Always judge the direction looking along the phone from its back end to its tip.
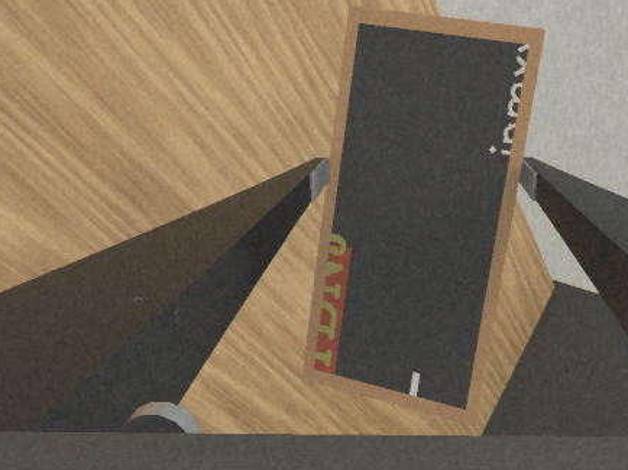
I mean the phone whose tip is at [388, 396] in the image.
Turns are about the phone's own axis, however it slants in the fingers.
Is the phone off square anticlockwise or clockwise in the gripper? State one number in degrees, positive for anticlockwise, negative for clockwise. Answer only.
-11

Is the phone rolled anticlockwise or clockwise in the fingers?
clockwise
